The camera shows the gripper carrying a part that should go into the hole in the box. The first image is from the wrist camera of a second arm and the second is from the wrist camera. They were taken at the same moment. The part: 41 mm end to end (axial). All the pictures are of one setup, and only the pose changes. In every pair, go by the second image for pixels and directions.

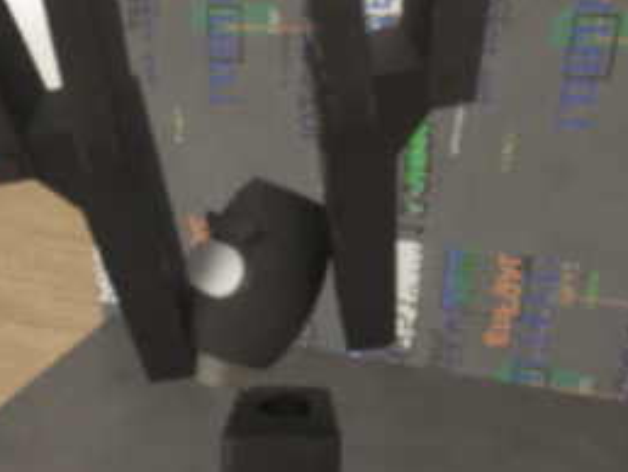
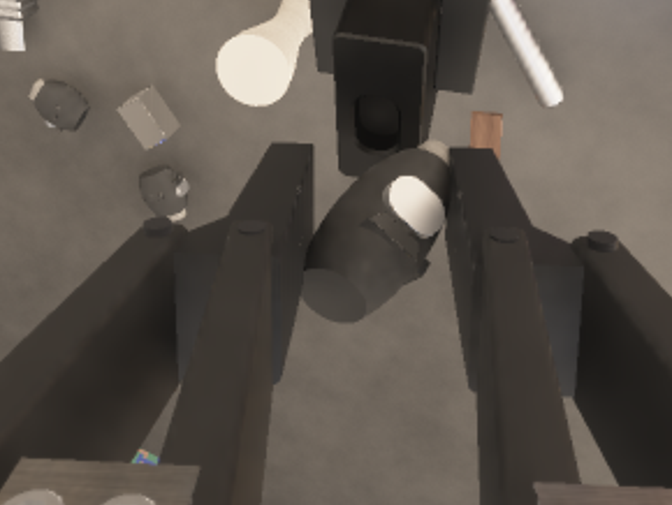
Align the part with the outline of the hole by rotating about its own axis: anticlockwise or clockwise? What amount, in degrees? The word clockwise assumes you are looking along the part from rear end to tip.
30° anticlockwise
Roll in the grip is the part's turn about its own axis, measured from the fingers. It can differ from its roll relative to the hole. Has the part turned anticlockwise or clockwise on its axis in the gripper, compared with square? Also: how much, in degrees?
29° clockwise
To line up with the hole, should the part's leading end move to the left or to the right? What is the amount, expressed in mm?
13.9 mm left
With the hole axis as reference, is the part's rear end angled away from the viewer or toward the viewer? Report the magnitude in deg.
3° away
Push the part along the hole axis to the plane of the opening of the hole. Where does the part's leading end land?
[432, 148]
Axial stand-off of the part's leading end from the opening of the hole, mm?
3.4 mm

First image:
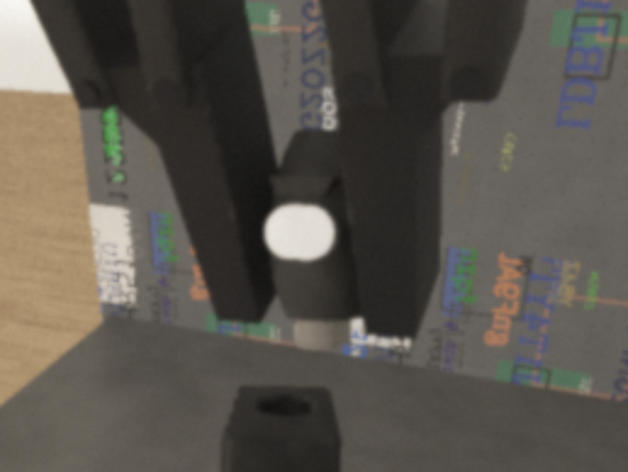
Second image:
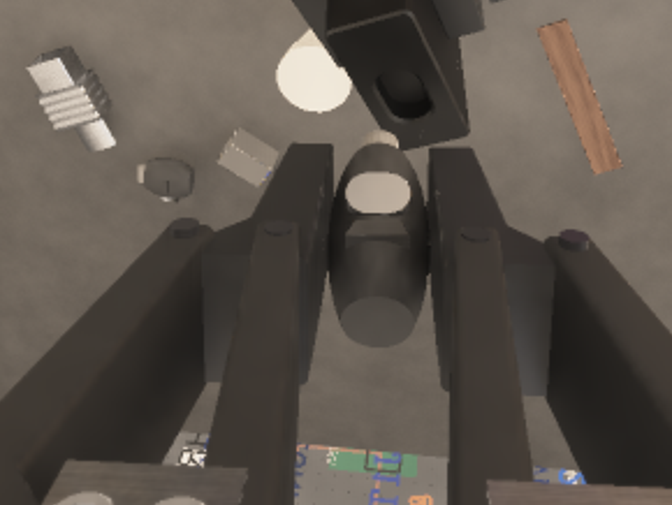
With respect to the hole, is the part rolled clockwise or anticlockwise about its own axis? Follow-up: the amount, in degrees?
20° clockwise
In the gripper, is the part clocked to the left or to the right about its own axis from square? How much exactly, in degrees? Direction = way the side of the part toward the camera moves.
1° left
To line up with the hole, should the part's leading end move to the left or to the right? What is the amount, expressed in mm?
6.0 mm right
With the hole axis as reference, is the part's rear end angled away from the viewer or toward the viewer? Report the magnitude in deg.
0°
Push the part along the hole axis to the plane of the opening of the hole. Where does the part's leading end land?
[379, 111]
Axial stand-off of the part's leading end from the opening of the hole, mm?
11.9 mm

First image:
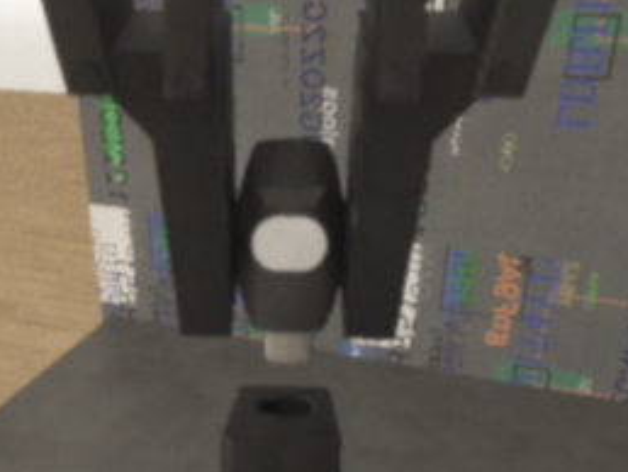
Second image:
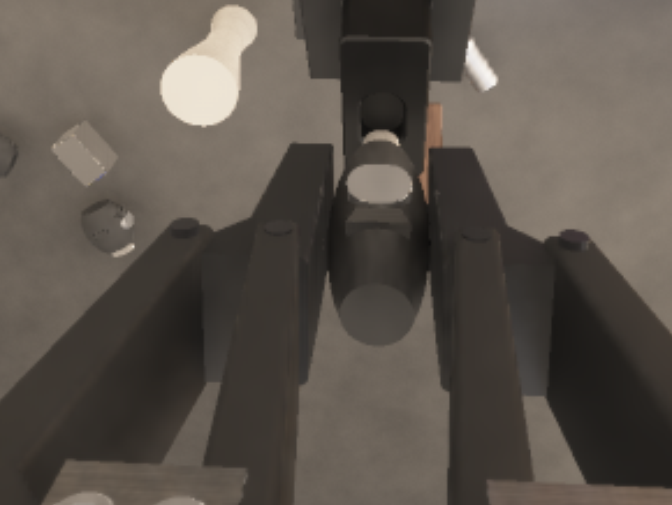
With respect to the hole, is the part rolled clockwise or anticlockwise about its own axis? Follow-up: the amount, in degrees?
0°
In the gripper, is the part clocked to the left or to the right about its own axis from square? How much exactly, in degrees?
0°
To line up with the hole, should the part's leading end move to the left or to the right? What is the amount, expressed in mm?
0.0 mm
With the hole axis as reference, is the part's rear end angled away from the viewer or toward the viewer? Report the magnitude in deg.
0°
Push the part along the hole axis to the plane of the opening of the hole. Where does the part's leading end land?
[381, 122]
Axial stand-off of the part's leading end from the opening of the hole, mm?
9.8 mm

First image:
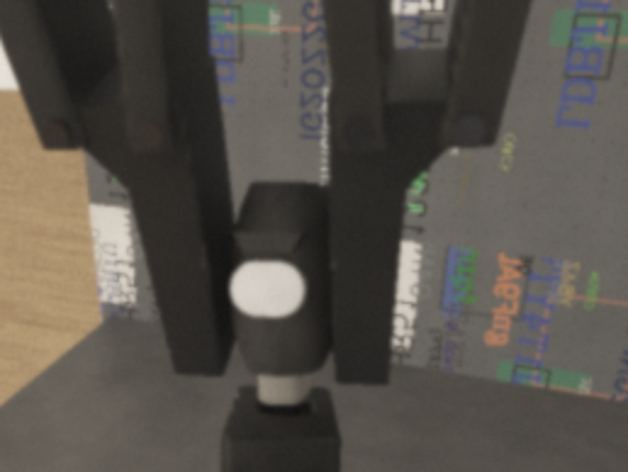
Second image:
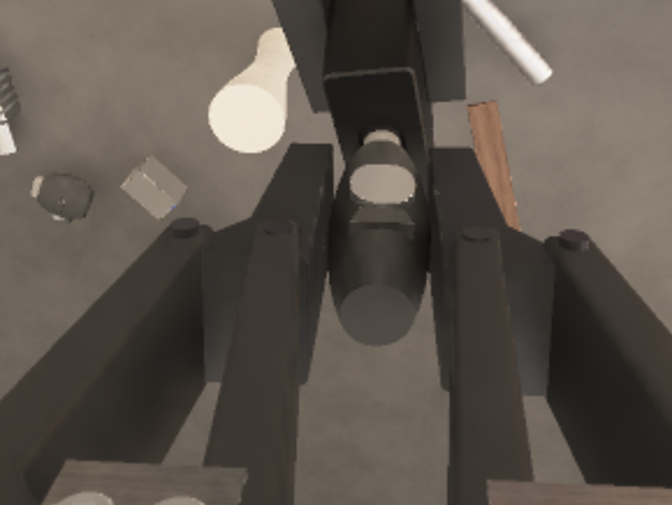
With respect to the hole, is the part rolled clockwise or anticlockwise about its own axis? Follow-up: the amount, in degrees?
11° clockwise
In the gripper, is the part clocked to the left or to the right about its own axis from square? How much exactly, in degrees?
2° right
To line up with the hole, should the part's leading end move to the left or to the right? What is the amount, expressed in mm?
0.3 mm right
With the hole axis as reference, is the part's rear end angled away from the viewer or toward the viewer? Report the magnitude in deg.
1° toward
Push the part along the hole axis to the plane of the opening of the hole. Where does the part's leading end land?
[381, 146]
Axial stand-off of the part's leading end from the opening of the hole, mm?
2.3 mm

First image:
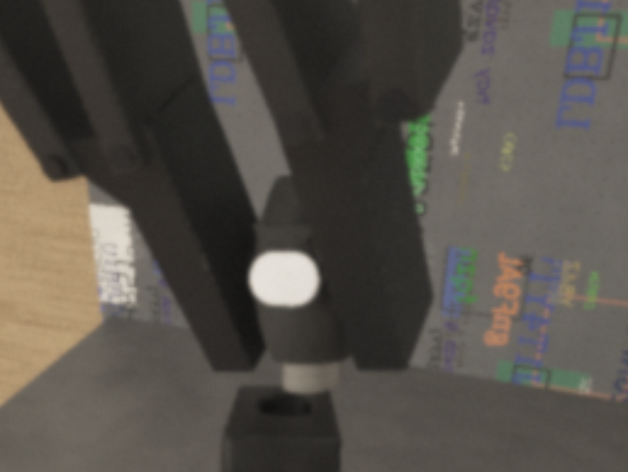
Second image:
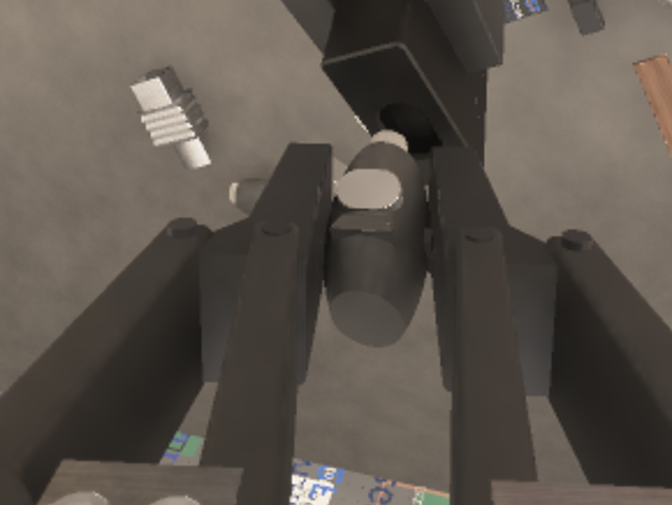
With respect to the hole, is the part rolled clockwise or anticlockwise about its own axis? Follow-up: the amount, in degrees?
20° clockwise
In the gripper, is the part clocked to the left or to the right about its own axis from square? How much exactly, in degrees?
7° left
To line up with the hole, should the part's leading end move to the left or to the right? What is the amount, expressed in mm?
3.4 mm right
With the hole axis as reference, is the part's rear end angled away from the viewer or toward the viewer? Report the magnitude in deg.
0°
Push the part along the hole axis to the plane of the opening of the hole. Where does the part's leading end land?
[393, 140]
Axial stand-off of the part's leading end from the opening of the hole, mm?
3.7 mm

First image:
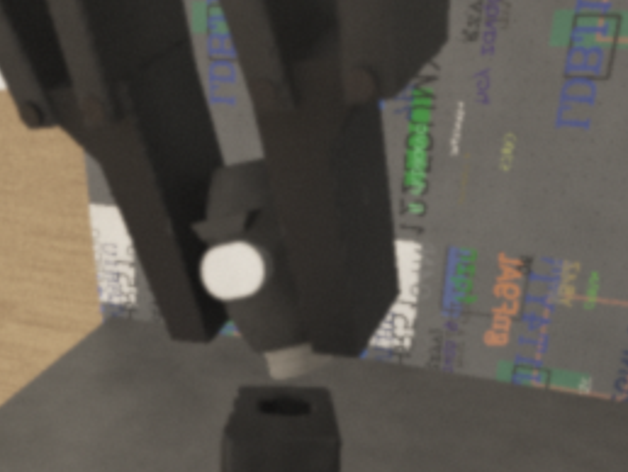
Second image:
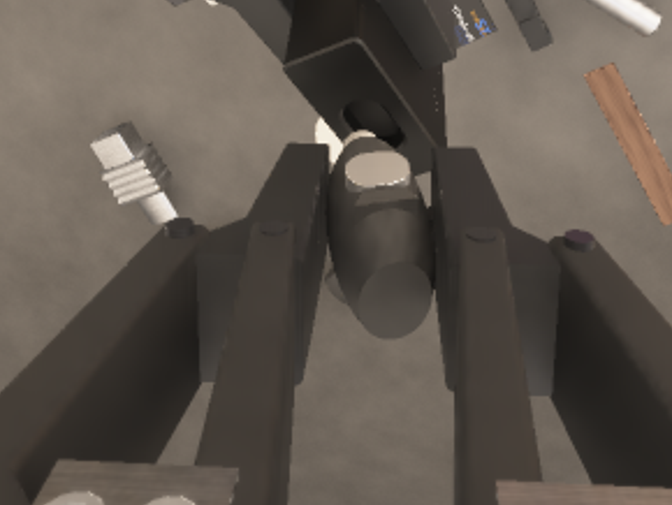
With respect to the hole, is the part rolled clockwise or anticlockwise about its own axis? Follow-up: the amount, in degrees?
28° clockwise
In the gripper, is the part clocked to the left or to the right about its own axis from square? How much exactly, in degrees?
1° left
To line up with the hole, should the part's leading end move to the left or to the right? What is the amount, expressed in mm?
2.7 mm right
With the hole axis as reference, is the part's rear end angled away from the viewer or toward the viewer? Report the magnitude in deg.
7° toward
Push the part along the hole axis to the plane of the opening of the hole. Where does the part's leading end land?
[361, 133]
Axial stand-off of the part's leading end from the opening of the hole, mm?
7.5 mm
